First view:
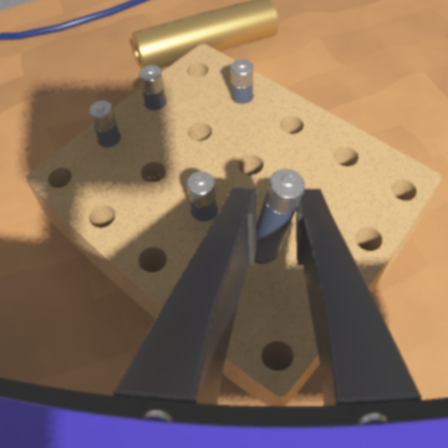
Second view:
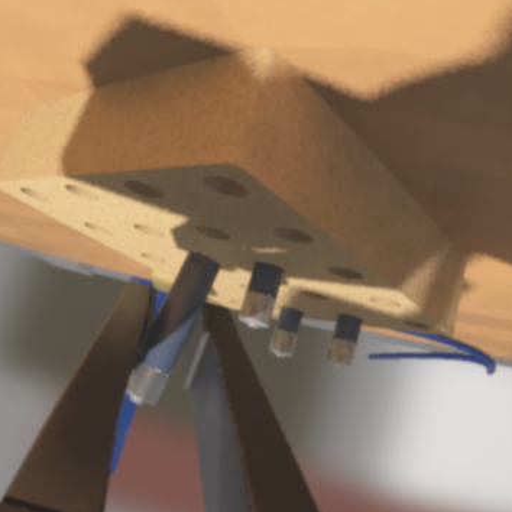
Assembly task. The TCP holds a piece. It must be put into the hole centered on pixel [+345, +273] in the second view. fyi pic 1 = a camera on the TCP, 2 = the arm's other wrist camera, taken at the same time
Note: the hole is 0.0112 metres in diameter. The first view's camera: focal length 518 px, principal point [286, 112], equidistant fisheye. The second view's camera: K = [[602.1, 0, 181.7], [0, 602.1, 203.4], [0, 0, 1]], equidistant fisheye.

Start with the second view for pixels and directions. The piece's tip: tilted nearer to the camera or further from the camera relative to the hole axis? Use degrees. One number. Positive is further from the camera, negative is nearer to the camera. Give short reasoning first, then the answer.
If it were straight, the piece would be seen about 77° from end-on
It's seen about 75° from end-on
Its back end leans 77 - 75 = 2° nearer to the camera, so its tip points further from the camera
So: +2
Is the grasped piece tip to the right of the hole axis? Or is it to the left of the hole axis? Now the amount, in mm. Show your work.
Tip at [205, 259], hole at [345, 273]
Gap along the axis ≈ 9.5 mm
Pushed straight in, it lands at [214, 228]
Its miss has a component of 138.5 px to the left
Scale that way ≈ 3.36 px/mm
Offset = 138.5 / 3.36 = 41.2 mm
So: 41.2 mm left
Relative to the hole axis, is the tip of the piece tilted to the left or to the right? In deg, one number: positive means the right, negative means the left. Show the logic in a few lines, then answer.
Tip at [205, 259]
30 mm back along its center line: [159, 352]
If it were straight, that would be at [173, 358]
The difference has a component of 14.3 px to the left
At about 3.57 px/mm, that's 14.3 / 3.57 = 4.0 mm
Its back end leans asin(4.0 / 30) = 8° that way, so its tip points to the right
So: +8
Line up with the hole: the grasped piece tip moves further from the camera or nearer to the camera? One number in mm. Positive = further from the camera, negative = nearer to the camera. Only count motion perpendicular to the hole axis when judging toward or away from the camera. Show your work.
The second view: tip at [205, 259], hole at [345, 273]
The first view: tip at [264, 250], hole at [152, 259]
Let g be the gap along the axis, d the offset away from the second view's camera, and s the offset to the right in the second view
s ≈ -41.2 mm
In the second view it looks 5.5 mm out along the axis: 0.97 g + 0.26 d + 0.03 s = 5.5
In the first view it looks -10.2 mm out along the axis: 0.49 g + 0.86 d + 0.16 s = -10.2
Solving: g = 9.5 mm, d = -9.6 mm
So: +9.6
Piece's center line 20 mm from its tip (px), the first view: [273, 223]
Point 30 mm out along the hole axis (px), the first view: [138, 218]
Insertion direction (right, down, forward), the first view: [-0.05, 0.69, 0.72]
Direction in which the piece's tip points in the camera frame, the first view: [-0.19, 0.67, 0.72]
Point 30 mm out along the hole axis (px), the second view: [320, 369]
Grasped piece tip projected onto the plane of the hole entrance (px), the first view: [263, 262]
